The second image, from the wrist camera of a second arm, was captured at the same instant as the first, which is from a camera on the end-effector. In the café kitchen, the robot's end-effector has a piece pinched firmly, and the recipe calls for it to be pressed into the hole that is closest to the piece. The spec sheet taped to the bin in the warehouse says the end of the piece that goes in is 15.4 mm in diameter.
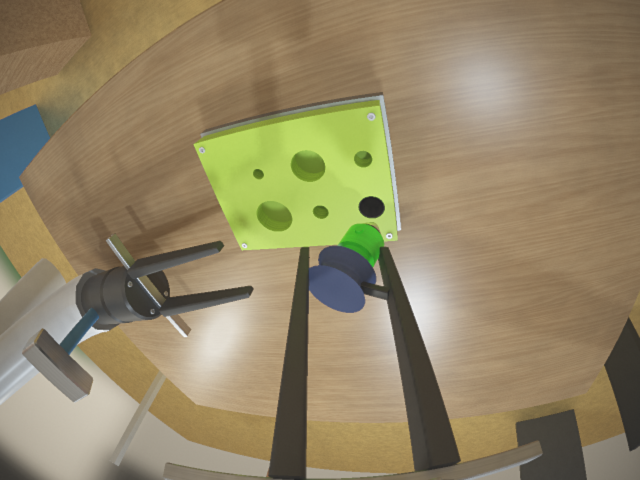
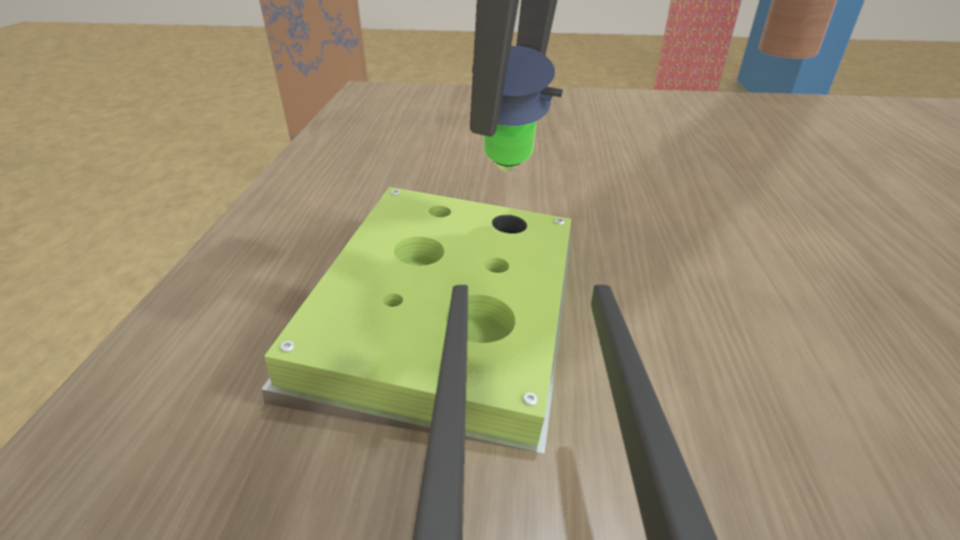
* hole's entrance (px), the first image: x=371, y=207
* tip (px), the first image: x=373, y=226
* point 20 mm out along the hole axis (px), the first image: x=370, y=225
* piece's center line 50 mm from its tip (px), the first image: x=335, y=288
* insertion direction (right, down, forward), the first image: [0.19, -0.63, 0.76]
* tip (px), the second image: x=507, y=168
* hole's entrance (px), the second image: x=509, y=223
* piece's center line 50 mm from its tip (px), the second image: x=513, y=72
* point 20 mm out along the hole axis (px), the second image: x=514, y=187
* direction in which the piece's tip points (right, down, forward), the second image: [-0.01, 0.57, 0.82]
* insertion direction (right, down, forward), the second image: [-0.08, 0.79, 0.61]
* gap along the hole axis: 28 mm
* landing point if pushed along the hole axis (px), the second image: x=500, y=218
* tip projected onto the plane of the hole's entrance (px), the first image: x=375, y=200

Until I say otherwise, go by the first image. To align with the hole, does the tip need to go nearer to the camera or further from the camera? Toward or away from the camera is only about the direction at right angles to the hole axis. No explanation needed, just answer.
further

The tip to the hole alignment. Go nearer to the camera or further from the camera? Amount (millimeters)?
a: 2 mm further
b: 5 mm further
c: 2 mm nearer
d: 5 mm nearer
b

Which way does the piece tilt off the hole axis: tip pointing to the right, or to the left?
right

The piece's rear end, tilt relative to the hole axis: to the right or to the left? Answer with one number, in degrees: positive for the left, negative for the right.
17.8

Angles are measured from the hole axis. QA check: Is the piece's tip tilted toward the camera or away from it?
The tip is tilted 3.3° toward the camera.

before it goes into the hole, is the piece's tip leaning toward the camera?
yes

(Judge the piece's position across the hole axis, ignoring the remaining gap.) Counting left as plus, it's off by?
-2 mm
